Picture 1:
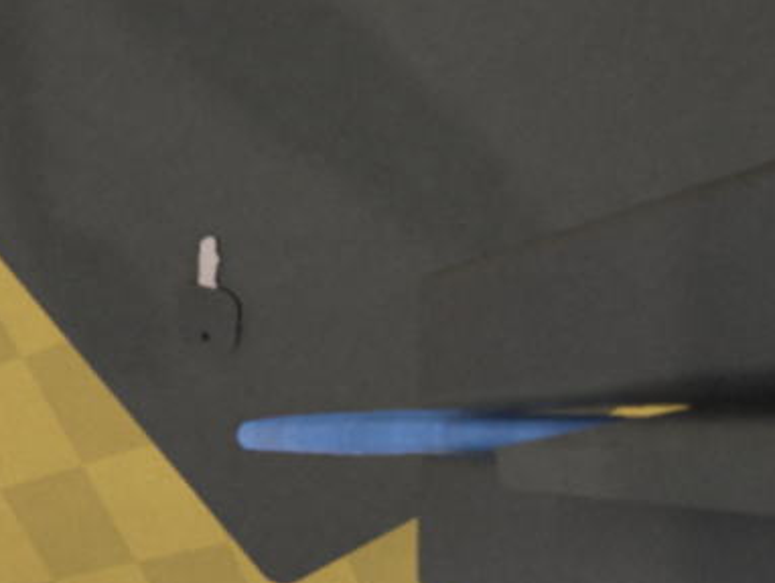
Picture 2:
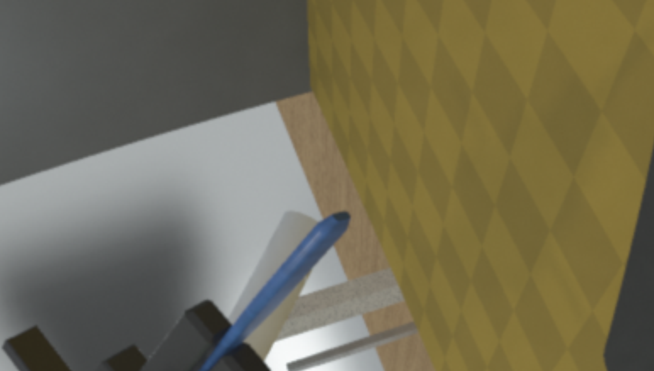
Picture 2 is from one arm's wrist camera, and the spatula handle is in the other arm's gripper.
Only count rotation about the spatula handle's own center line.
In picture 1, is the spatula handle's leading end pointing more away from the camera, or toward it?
away
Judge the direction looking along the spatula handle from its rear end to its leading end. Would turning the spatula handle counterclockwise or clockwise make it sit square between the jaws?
clockwise
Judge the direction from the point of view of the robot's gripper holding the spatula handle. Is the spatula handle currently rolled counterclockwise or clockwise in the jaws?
counterclockwise
